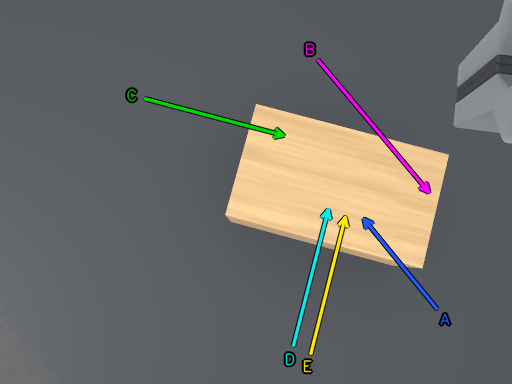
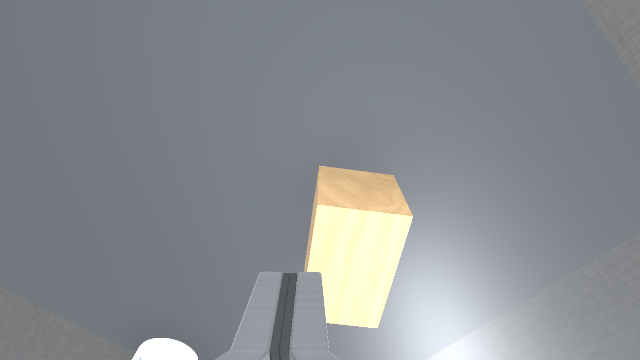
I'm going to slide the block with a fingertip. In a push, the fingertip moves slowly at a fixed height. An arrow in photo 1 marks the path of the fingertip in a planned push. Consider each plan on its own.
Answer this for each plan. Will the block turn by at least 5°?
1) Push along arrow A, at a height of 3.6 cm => Yes
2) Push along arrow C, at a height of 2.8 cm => Yes
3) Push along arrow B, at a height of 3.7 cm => Yes
